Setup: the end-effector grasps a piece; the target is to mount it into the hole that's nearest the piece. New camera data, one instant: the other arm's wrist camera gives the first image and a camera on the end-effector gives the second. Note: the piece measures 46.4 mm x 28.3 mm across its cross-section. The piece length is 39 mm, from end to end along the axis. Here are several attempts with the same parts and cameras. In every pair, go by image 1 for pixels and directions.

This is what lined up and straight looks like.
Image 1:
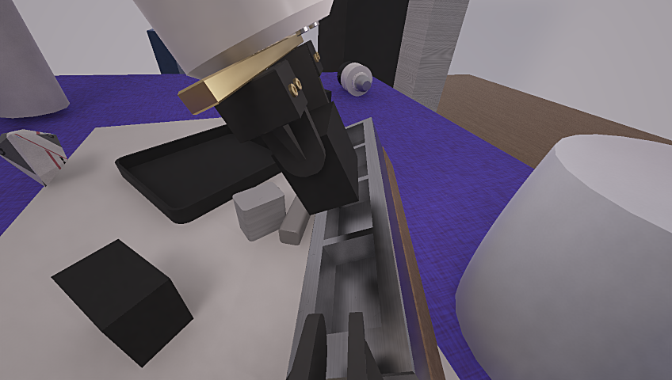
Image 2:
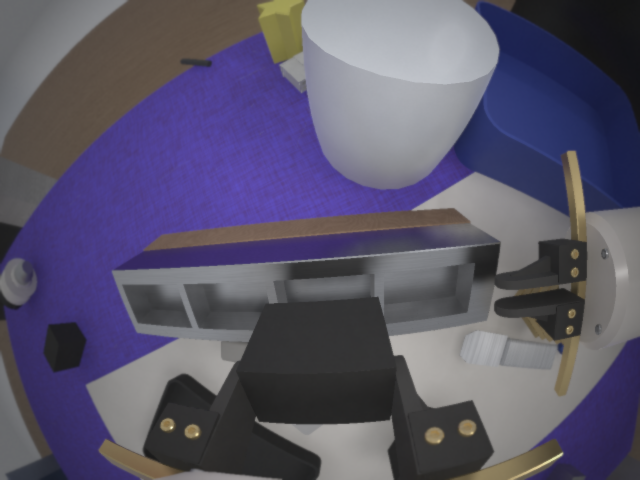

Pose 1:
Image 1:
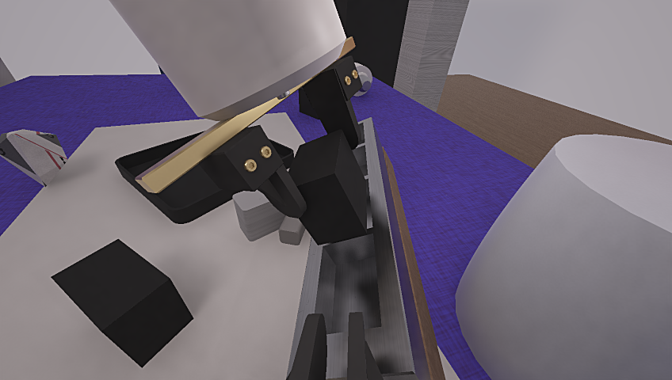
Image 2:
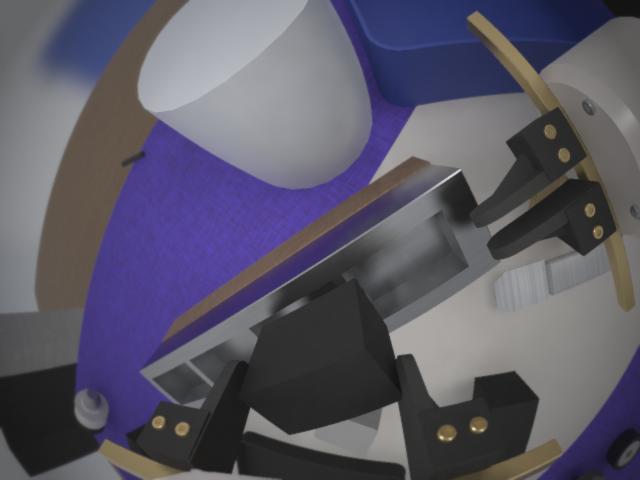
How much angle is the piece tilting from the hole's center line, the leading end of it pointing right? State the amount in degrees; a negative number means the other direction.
1.0
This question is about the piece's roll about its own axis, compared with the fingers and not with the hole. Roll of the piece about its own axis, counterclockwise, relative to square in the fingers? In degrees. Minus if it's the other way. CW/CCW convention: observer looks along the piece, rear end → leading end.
27.5
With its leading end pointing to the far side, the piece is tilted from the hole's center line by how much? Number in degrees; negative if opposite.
-0.3
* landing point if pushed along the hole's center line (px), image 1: (347,216)

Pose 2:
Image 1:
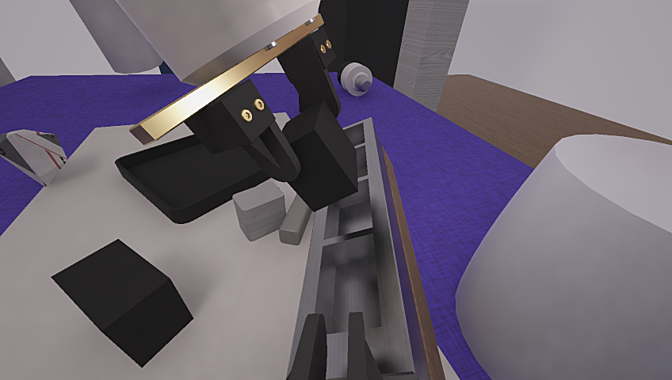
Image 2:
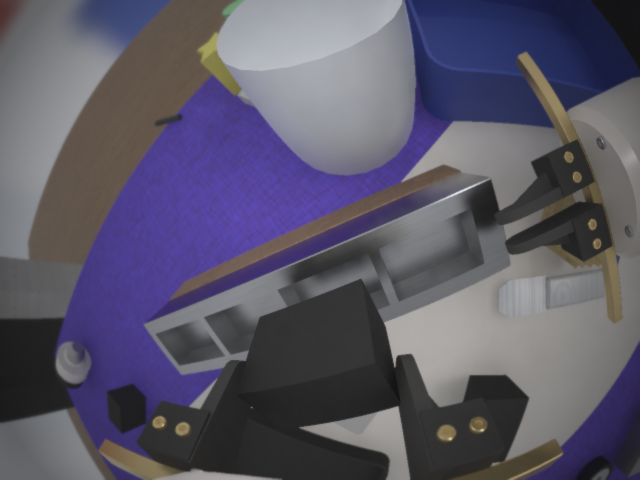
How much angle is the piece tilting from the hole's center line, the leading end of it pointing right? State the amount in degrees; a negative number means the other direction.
8.5
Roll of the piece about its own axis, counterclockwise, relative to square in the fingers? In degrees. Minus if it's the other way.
20.8
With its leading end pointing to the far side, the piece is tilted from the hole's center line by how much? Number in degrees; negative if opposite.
-2.9
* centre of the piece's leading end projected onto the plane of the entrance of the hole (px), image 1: (349,202)
